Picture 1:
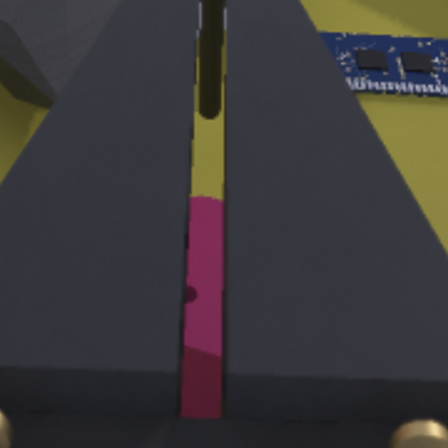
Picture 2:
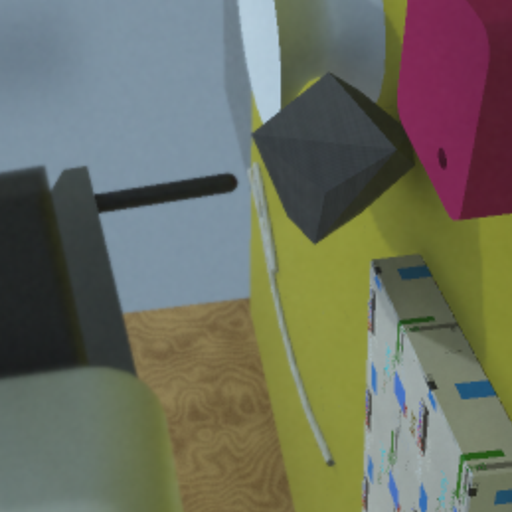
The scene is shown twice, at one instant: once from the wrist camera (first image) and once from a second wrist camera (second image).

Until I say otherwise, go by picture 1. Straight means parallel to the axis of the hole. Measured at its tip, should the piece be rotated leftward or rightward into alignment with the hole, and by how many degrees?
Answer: Leftward, 2°
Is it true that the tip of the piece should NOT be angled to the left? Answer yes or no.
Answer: no
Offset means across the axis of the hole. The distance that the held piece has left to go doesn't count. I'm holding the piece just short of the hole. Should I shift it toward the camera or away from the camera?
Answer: I should shift it away from the camera.
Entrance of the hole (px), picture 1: (185, 293)
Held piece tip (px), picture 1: (209, 117)
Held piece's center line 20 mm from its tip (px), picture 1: (212, 18)
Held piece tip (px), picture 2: (237, 181)
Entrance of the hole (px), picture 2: (442, 158)
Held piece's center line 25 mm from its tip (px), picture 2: (118, 200)
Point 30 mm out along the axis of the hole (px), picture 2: (296, 177)
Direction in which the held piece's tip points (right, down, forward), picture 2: [0.98, -0.17, -0.09]
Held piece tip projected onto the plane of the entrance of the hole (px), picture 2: (445, 154)
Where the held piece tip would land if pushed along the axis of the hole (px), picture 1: (195, 302)
